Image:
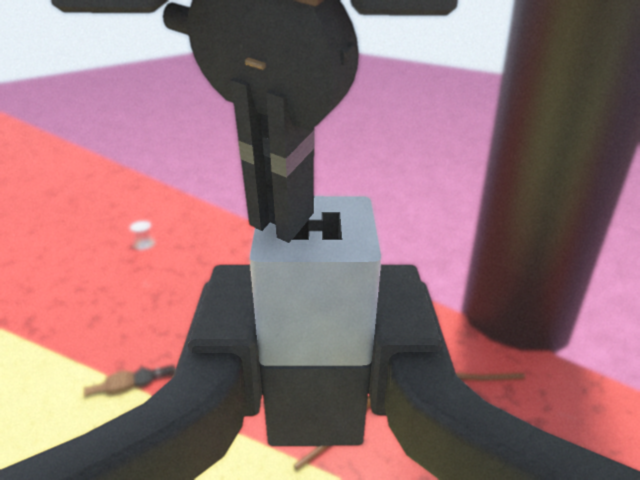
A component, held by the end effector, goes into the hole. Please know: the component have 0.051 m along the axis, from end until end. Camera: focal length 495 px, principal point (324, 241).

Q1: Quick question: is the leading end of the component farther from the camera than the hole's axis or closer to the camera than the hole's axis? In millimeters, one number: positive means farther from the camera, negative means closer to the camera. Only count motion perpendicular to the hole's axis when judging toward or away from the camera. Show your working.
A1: Tip at (281, 220), hole at (315, 225)
Gap along the axis ≈ 0.9 mm
Pushed straight in, it lands at (282, 227)
Its miss has a component of 1.6 px closer to the camera
Scale that way ≈ 5.18 px/mm
Offset = 1.6 / 5.18 = 0.3 mm
Answer: -0.3

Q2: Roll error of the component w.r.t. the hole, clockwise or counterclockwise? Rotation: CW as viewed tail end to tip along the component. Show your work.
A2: Across its tip, its midline runs from (262, 212) to (302, 229)
Matched to the hole, that would run from (258, 220) to (305, 220)
So it's rolled about 30° clockwise
Answer: clockwise

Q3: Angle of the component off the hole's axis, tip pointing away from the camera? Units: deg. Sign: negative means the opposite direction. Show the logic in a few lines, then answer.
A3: If it were straight, the component would be seen about 58° from end-on
It's seen about 44° from end-on
Its tail end leans 58 - 44 = 14° closer to the camera, so its tip points farther from the camera
Answer: 14

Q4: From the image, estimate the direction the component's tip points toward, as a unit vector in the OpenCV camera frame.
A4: [-0.02, 0.67, 0.74]

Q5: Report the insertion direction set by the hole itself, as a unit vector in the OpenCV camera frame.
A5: [-0.01, 0.82, 0.57]

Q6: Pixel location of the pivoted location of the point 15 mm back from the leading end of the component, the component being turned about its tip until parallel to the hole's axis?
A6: (275, 72)
